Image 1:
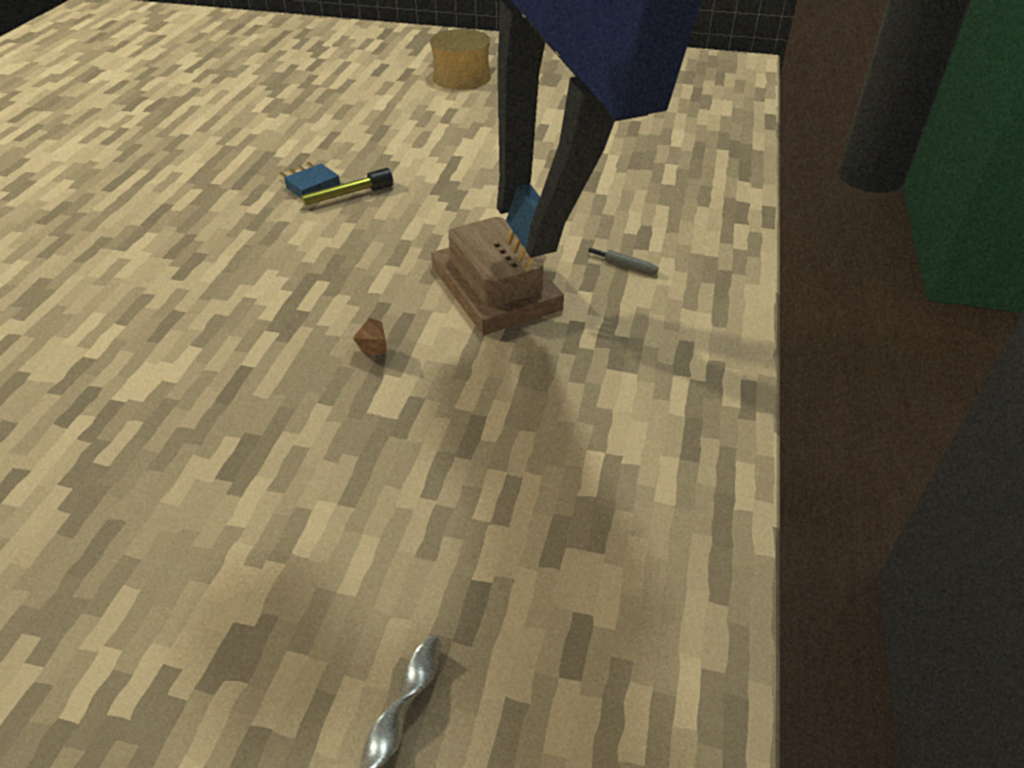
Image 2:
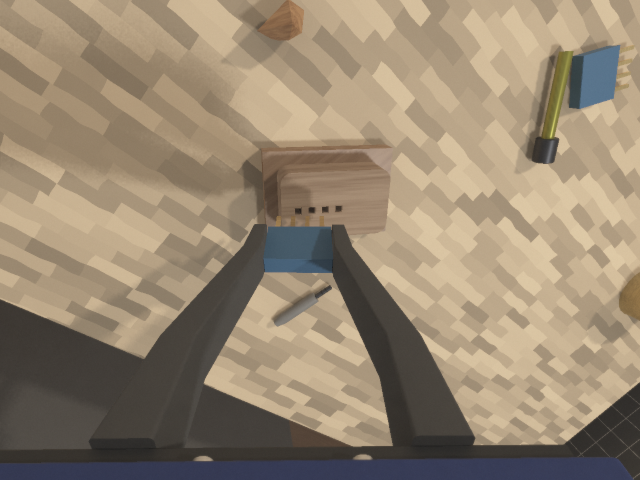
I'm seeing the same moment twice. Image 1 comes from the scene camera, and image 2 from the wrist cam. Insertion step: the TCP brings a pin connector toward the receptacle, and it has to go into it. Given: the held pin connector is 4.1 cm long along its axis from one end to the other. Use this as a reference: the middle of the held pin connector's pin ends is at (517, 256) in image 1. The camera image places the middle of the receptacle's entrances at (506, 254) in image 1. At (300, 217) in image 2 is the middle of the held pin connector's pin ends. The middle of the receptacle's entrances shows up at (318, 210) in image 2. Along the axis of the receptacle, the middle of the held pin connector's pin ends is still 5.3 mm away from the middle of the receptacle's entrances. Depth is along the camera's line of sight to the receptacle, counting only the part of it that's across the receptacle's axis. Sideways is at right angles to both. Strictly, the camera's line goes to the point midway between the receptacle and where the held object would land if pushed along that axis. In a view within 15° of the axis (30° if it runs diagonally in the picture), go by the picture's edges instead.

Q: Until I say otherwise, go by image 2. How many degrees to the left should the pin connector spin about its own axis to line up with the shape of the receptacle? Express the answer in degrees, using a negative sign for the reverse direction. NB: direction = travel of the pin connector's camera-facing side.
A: -1

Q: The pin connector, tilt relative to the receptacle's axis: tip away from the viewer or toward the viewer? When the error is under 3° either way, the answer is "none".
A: Toward

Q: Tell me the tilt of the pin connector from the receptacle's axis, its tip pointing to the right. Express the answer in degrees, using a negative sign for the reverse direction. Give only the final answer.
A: 15

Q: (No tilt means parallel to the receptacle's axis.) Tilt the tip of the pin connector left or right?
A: Left

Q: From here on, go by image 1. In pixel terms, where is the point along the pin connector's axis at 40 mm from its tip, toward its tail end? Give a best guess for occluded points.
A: (537, 202)

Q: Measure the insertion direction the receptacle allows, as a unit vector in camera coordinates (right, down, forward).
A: [0.00, 0.73, 0.69]

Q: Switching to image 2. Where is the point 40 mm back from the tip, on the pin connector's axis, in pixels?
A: (298, 265)

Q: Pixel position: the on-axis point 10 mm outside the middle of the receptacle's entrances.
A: (322, 216)

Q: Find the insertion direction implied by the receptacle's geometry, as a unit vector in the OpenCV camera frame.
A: [-0.21, -0.41, 0.89]

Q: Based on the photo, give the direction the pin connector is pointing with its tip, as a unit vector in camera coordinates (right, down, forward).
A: [-0.02, -0.62, 0.78]

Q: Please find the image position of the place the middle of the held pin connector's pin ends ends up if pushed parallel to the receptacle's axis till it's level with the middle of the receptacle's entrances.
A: (299, 214)

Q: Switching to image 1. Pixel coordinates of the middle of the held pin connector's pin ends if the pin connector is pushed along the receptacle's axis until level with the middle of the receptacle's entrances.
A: (517, 263)

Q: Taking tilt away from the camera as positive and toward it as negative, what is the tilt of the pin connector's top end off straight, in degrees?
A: -3°

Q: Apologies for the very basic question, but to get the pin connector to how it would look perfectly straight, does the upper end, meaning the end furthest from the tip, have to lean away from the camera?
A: Yes
